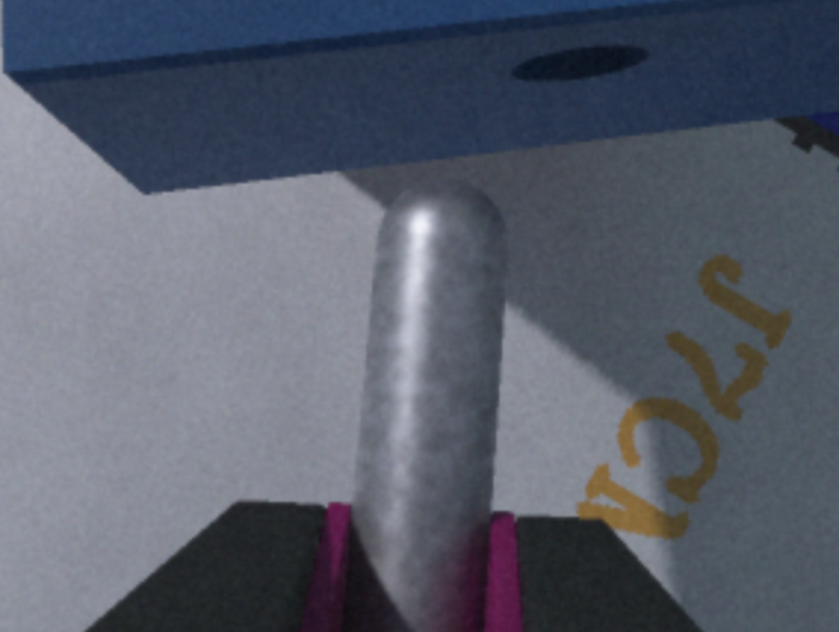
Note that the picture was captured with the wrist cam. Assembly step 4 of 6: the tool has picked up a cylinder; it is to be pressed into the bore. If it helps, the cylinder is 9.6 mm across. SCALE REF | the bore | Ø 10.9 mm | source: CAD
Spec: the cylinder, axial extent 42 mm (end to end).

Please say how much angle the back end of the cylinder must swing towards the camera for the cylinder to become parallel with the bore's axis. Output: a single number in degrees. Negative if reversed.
-1
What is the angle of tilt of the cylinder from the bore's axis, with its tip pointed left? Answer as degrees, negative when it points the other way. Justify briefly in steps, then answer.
Tip at (447, 180)
20 mm back along its center line: (425, 468)
If it were straight, that would be at (481, 465)
The difference has a component of 55.2 px left
At about 14.49 px/mm, that's 55.2 / 14.49 = 3.8 mm
Its back end leans asin(3.8 / 20) = 11° that way, so its tip points right
Answer: -11
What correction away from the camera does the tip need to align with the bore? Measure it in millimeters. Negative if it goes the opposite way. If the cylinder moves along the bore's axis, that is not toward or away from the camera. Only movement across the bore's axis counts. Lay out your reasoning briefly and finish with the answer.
Tip at (447, 180), bore at (580, 64)
Gap along the axis ≈ 8.2 mm
Pushed straight in, it lands at (435, 72)
Its miss has a component of 10.7 px towards the camera
Scale that way ≈ 2.93 px/mm
Offset = 10.7 / 2.93 = 3.7 mm
Answer: 3.7
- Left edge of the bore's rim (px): (510, 73)
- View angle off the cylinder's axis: 81°
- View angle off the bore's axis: 77°
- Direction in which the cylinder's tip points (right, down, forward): [0.05, -0.95, 0.30]
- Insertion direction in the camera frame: [-0.14, -0.95, 0.28]
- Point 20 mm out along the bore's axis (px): (618, 326)
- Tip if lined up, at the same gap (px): (595, 167)
